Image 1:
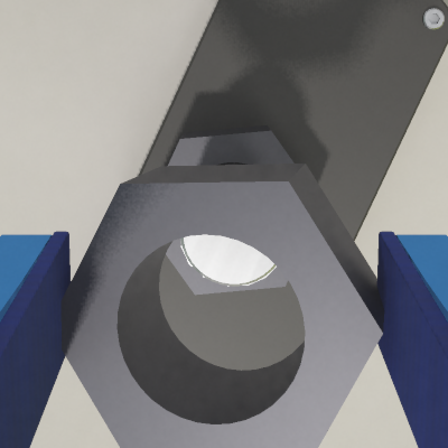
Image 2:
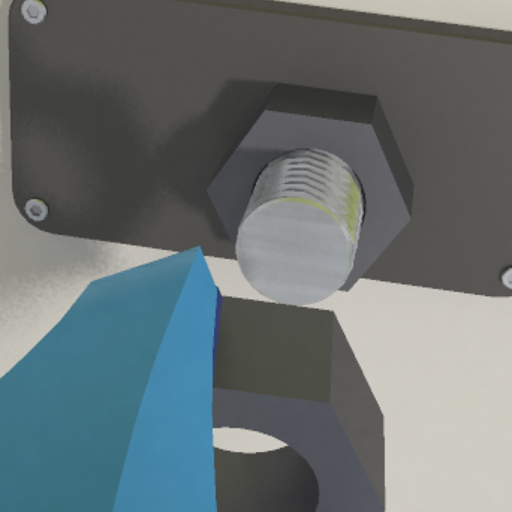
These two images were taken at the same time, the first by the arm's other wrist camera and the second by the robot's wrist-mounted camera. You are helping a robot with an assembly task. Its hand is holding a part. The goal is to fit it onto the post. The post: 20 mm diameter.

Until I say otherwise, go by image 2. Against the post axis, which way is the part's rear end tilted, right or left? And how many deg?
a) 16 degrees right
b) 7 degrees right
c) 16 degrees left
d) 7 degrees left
b
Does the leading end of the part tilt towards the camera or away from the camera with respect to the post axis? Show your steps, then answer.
Leading end at (243, 395)
10 mm back along its center line: (237, 449)
If it were straight, that would be at (231, 437)
The difference has a component of 10.8 px away from the camera
At about 6.68 px/mm, that's 10.8 / 6.68 = 1.6 mm
Its rear end leans asin(1.6 / 10) = 9° that way, so its leading end points towards the camera
Final answer: towards
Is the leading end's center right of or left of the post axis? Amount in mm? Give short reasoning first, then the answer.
Leading end at (243, 395), post at (293, 254)
Gap along the axis ≈ 44.3 mm
Pushed straight on, it lands at (286, 256)
Its miss has a component of 6.6 px left
Scale that way ≈ 6.15 px/mm
Offset = 6.6 / 6.15 = 1.1 mm
Final answer: left, 1.1 mm
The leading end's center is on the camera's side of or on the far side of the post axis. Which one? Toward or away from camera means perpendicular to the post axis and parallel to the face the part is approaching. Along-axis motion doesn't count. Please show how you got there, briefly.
Leading end at (243, 395), post at (293, 254)
Gap along the axis ≈ 44.3 mm
Pushed straight on, it lands at (286, 256)
Its miss has a component of 4.3 px away from the camera
Scale that way ≈ 5.6 px/mm
Offset = 4.3 / 5.6 = 0.8 mm
Final answer: far side
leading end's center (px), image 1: (237, 289)
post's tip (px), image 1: (234, 233)
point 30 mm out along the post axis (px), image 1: (236, 273)
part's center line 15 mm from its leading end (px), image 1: (212, 324)
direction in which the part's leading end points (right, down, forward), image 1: [0.20, -0.05, 0.98]
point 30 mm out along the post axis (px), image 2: (268, 341)
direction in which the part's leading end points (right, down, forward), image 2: [0.06, -0.66, 0.75]
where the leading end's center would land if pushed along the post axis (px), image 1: (233, 226)
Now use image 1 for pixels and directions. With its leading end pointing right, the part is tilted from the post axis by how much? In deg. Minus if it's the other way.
11
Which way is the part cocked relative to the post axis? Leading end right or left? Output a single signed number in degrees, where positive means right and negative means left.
11
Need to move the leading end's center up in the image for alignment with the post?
no
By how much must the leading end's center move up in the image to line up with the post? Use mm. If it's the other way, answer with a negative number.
-1.3
